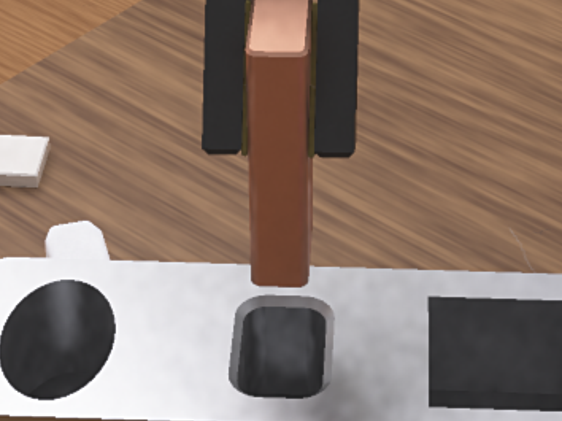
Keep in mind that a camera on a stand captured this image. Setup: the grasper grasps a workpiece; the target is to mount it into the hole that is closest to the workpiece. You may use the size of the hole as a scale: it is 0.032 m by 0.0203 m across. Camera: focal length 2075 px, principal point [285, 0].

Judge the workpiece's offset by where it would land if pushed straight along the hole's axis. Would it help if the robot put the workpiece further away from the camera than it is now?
No
